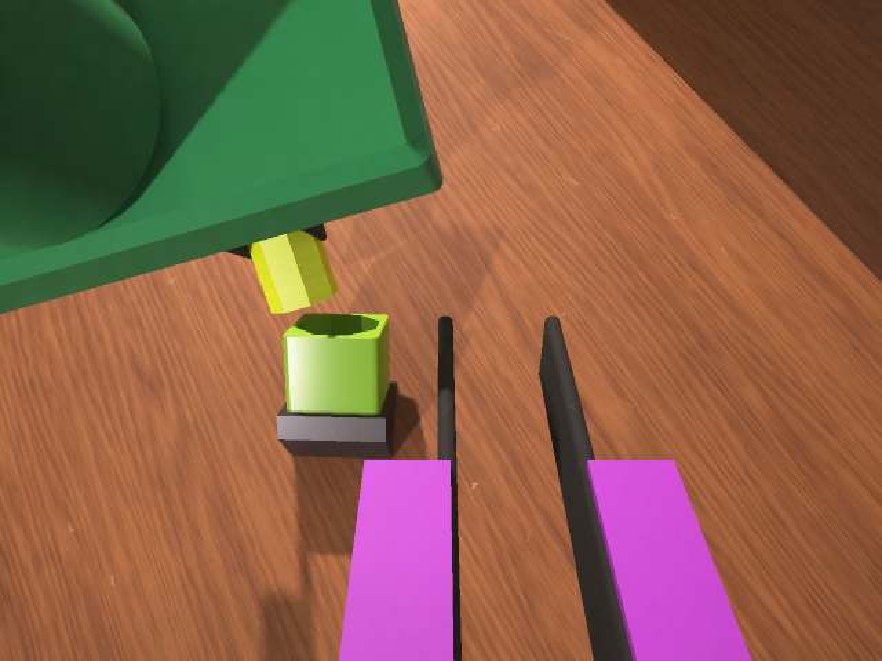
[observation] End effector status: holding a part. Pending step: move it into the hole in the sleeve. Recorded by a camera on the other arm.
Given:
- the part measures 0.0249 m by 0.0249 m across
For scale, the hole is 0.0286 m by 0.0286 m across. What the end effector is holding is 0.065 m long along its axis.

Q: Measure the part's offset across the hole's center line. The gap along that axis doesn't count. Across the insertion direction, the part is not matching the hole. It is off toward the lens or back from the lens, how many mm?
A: Back from the lens, 18 mm.
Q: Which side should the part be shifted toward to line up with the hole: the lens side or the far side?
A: the lens side
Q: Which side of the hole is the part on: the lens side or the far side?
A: the far side
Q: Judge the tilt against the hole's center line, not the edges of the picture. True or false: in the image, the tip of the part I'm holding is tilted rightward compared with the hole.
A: True
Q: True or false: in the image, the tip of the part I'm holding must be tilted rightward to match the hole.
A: False
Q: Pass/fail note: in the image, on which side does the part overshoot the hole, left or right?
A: Left
